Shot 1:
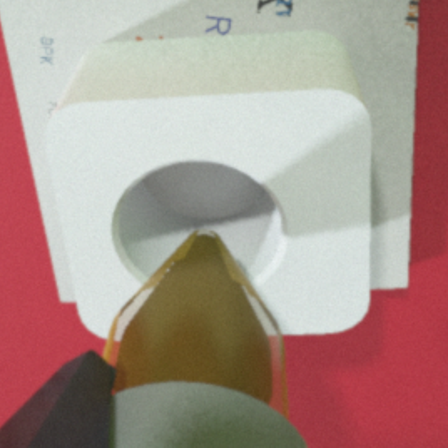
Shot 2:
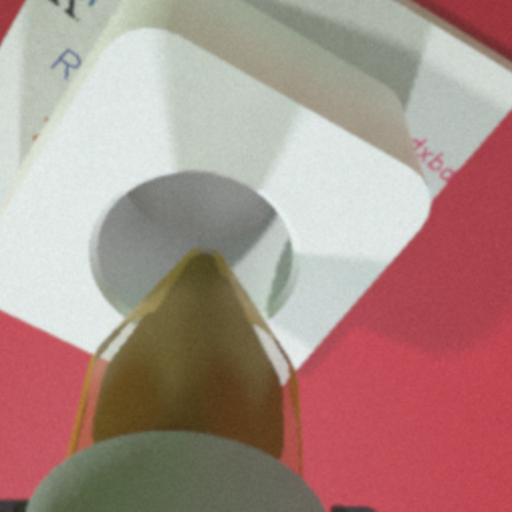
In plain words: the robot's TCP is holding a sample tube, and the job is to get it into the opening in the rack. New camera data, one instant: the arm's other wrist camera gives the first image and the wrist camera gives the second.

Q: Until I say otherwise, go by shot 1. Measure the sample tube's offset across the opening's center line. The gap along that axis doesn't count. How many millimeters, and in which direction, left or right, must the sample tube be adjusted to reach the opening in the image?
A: 1.1 mm, left
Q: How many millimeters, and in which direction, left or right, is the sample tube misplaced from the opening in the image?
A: 1.1 mm, right
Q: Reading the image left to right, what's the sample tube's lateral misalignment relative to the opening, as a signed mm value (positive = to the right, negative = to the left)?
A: +1.1 mm
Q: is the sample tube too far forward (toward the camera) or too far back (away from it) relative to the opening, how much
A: too far back, 1.2 mm
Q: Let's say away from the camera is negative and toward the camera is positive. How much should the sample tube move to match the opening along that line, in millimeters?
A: +1.2 mm
